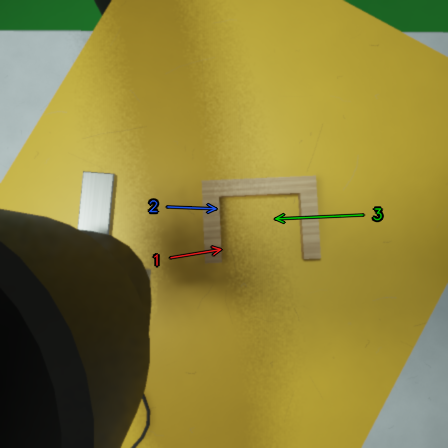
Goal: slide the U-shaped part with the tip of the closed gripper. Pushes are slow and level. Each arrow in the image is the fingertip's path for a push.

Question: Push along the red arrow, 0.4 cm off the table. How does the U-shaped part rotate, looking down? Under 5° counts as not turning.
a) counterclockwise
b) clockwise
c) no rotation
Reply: a
